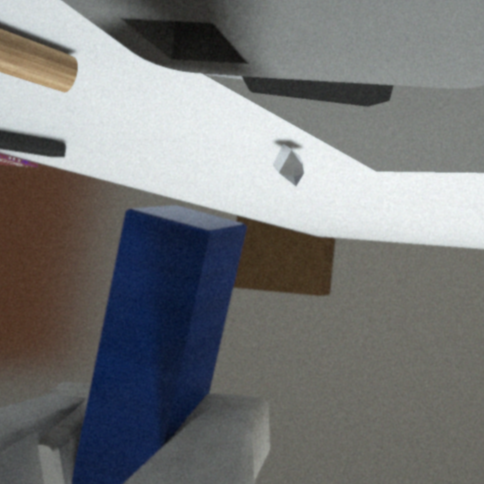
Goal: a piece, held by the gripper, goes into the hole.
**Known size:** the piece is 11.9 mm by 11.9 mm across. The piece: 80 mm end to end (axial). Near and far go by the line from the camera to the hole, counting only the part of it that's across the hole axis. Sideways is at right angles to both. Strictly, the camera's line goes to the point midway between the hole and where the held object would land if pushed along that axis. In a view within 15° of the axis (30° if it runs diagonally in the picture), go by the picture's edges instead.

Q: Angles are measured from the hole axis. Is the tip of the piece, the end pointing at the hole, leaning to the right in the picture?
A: Yes

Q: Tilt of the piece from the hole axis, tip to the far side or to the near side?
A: near side

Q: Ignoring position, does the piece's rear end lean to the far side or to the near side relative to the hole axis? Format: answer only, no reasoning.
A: far side
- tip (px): [191, 216]
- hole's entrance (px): [189, 42]
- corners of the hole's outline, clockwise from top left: [120, 18], [212, 22], [249, 63], [171, 59]
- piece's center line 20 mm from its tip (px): [163, 347]
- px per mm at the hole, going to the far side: 2.6
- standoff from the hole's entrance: 25.6 mm
